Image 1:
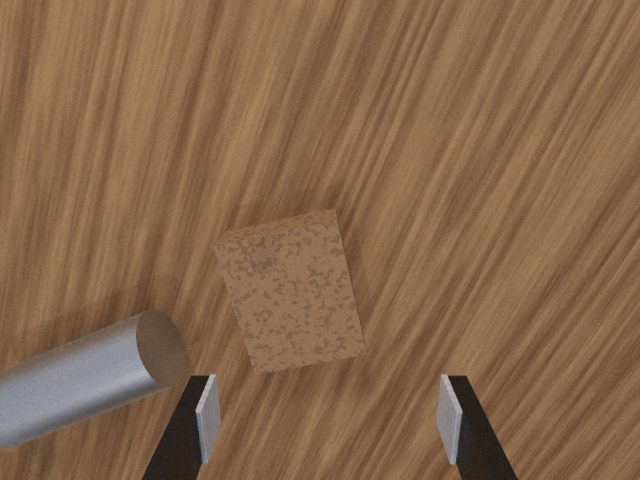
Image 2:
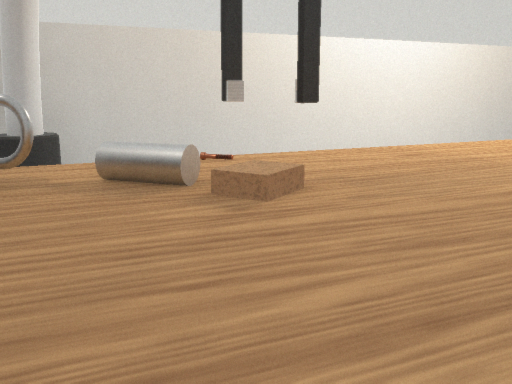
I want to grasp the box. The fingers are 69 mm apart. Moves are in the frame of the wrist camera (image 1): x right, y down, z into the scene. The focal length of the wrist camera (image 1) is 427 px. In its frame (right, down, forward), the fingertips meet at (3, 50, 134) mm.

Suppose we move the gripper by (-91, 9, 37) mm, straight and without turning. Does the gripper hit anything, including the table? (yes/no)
no

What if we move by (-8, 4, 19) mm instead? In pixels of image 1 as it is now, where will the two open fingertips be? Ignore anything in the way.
(208, 388) and (399, 389)

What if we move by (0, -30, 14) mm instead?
(228, 298) and (427, 297)
